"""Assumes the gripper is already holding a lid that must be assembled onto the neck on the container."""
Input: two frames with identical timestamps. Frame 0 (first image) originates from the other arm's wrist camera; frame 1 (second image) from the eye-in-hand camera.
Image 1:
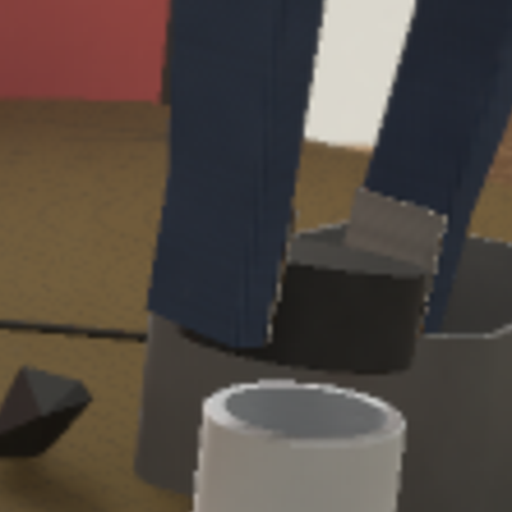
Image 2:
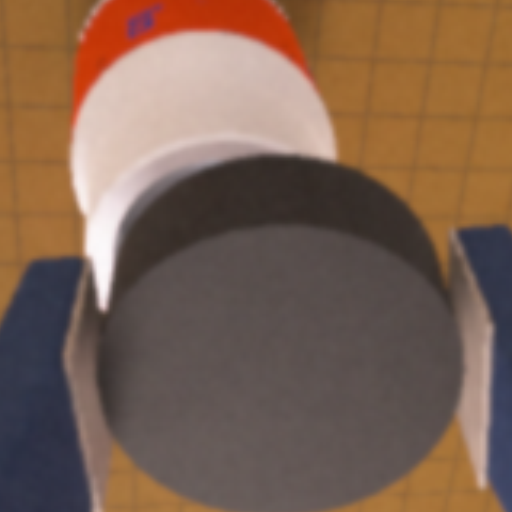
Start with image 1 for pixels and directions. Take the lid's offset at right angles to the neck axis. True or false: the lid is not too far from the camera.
True
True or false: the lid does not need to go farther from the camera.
False
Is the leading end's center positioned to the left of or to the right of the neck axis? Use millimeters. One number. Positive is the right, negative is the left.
-3.4
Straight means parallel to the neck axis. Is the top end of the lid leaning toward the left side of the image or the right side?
Right side
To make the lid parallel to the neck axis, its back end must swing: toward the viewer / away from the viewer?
Toward
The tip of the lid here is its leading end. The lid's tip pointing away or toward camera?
toward
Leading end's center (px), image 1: (294, 345)
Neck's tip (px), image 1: (305, 410)
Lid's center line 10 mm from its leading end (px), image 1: (303, 291)
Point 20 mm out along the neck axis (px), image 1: (317, 304)
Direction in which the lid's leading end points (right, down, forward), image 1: [-0.17, 0.99, 0.01]
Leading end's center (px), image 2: (278, 303)
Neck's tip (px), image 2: (223, 259)
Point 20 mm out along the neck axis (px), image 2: (238, 342)
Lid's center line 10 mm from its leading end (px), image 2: (280, 349)
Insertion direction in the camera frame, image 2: [-0.17, -0.58, 0.80]
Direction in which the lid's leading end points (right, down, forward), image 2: [-0.07, -0.59, 0.80]
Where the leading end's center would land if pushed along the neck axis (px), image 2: (265, 251)
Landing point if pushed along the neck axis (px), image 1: (286, 416)
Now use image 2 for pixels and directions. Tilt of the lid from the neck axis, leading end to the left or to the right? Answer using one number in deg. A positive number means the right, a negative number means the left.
6
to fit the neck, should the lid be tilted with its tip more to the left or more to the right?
left
